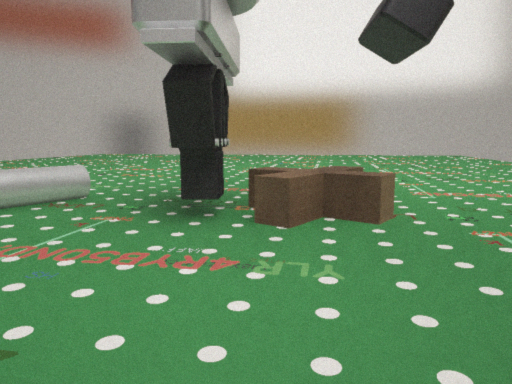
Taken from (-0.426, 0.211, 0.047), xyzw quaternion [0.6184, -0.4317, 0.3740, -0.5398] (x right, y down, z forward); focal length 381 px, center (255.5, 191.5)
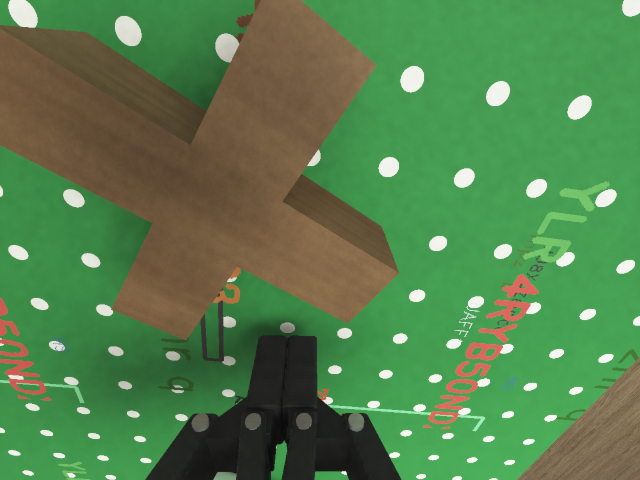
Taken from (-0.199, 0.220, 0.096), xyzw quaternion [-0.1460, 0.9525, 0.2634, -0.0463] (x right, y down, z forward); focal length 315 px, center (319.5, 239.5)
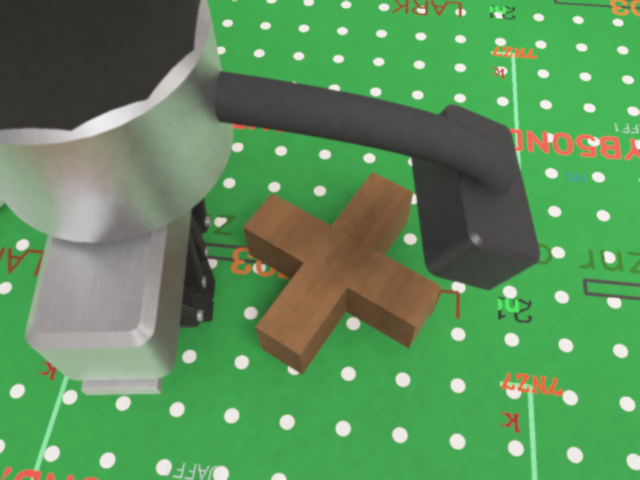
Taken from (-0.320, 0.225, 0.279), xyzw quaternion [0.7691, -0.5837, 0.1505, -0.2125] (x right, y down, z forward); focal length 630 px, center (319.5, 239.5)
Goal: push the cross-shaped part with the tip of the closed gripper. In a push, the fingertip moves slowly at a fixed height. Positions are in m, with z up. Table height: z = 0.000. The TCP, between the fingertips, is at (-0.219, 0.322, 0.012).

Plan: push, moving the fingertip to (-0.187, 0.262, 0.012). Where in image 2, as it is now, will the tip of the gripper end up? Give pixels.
(234, 199)

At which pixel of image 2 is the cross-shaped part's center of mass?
(229, 191)

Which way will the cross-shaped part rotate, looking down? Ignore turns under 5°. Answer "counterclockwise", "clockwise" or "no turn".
no turn
